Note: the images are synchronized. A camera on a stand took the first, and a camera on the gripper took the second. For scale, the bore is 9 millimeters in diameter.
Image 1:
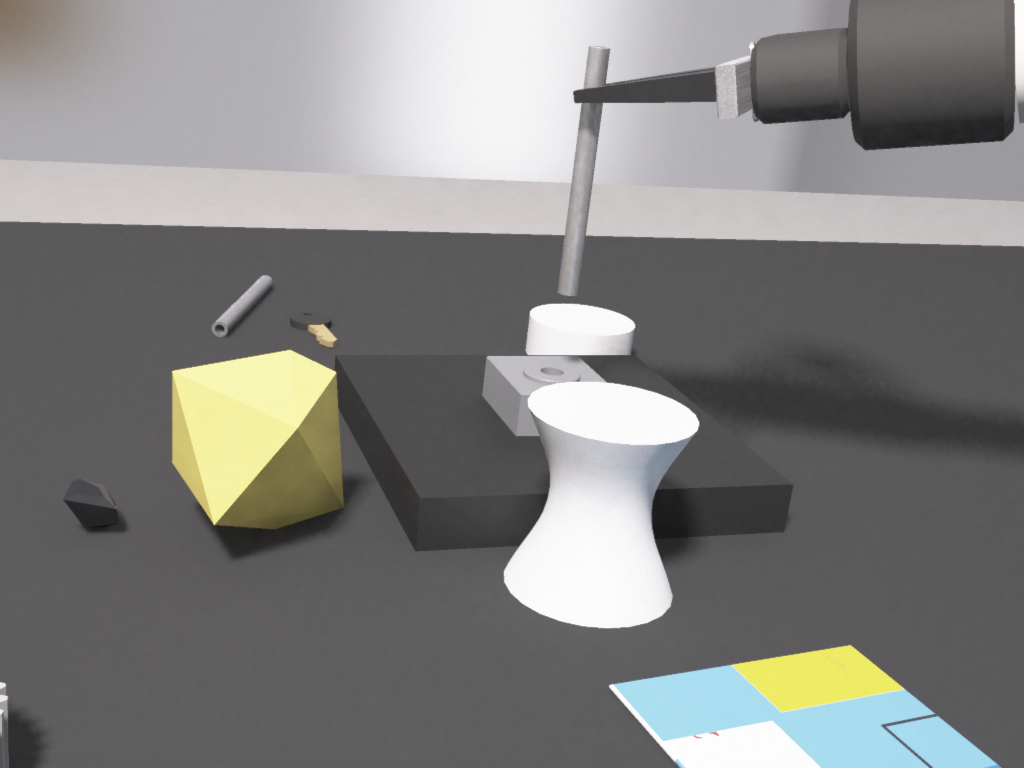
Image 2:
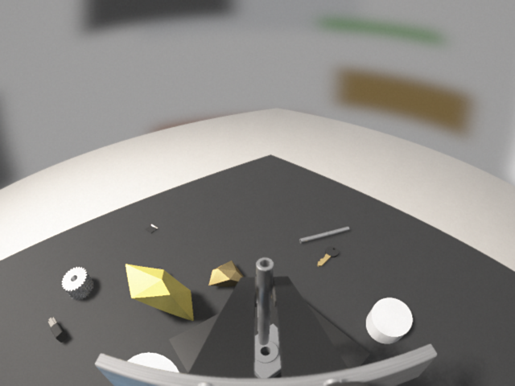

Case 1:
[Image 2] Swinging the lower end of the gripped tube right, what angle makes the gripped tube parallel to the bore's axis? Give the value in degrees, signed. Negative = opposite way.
0

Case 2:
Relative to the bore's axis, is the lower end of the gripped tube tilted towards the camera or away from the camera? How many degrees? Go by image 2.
0°

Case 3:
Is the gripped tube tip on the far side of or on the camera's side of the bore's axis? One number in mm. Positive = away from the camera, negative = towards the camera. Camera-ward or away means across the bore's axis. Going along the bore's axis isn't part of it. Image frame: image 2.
-2.8

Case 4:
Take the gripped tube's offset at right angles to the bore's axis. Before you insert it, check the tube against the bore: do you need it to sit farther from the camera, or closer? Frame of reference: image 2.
Farther
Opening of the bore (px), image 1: (552, 371)
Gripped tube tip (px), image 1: (567, 293)
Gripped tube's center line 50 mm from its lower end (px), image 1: (585, 157)
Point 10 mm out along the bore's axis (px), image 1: (555, 346)
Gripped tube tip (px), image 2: (263, 340)
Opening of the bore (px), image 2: (265, 351)
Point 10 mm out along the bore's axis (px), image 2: (265, 347)
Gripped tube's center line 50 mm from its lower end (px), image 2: (264, 308)
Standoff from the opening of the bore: 31.8 mm
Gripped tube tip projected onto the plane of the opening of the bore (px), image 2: (263, 353)
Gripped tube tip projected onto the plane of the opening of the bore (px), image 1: (557, 374)

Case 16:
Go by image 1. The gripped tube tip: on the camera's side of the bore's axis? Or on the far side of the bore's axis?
Camera's side

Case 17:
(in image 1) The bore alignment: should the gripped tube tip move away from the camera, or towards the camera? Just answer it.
Away
